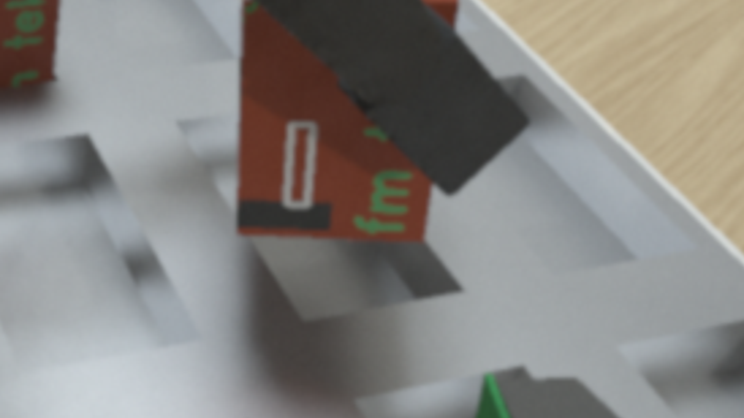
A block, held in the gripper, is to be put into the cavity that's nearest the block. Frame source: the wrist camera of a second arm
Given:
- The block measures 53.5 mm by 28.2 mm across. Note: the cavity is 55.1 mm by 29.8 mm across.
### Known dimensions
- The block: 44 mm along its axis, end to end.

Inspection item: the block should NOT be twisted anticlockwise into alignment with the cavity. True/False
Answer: False

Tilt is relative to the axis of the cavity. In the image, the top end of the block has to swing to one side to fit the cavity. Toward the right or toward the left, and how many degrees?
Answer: Toward the right, 6°

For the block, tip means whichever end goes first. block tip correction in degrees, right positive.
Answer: -6

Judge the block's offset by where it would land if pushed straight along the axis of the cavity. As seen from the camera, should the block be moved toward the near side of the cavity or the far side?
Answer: far

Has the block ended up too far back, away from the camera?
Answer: No

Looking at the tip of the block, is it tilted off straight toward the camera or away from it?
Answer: Away

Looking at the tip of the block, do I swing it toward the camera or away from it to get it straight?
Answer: Toward

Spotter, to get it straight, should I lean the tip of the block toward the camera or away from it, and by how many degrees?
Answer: Toward the camera, 5°
